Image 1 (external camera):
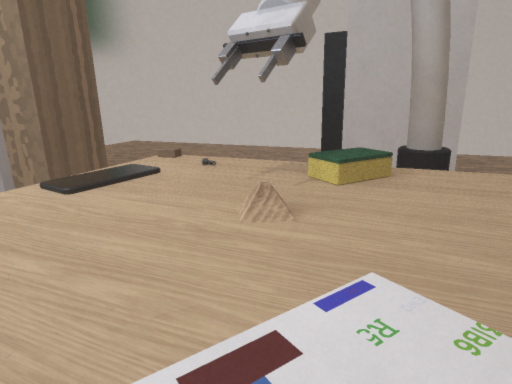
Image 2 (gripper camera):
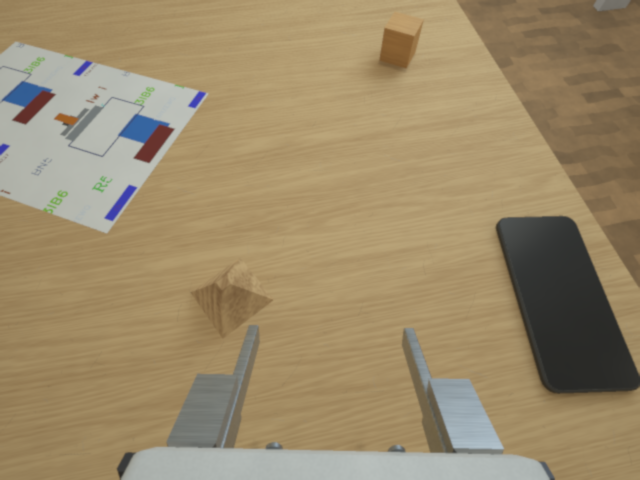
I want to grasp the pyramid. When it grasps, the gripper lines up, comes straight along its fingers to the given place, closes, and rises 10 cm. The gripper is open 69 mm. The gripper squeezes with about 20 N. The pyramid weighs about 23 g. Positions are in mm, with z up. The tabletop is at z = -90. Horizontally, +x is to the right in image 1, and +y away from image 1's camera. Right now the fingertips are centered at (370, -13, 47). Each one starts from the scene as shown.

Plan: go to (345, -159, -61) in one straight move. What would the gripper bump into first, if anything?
Nothing

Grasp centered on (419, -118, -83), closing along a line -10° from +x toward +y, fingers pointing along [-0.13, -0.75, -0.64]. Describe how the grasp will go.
A finger hits the pyramid on the way in.

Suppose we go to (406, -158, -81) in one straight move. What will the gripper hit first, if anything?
The pyramid

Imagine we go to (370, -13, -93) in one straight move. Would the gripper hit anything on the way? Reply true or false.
true
